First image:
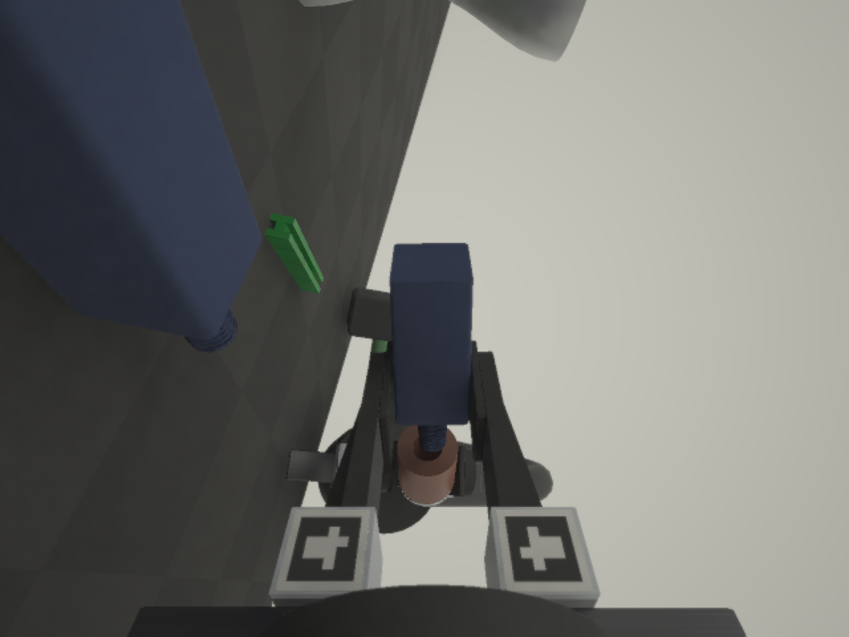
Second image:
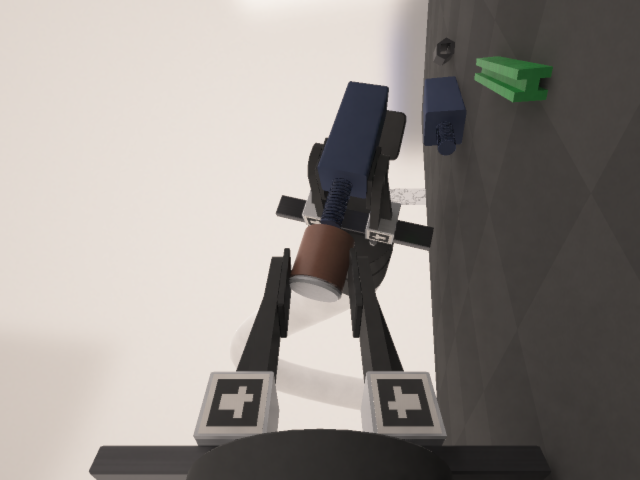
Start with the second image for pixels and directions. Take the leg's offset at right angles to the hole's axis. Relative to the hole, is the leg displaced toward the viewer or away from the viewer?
Away from the viewer
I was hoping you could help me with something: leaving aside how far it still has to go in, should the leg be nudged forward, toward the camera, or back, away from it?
forward
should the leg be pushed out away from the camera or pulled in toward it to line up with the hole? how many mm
pulled in toward the camera, 1.8 mm
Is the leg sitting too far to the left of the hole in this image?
Yes
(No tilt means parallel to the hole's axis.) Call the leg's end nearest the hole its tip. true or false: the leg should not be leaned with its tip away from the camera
true
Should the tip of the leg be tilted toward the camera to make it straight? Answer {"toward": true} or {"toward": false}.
{"toward": true}
